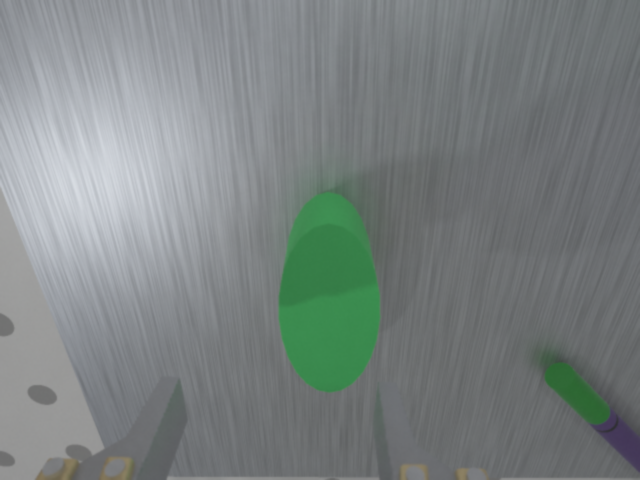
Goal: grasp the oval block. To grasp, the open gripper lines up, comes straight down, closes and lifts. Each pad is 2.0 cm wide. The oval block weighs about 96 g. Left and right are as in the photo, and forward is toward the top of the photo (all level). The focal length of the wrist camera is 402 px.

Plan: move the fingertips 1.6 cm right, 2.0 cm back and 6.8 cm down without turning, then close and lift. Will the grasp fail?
No

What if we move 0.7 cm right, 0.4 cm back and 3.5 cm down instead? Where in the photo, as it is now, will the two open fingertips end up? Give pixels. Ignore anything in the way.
[229, 336] and [382, 340]
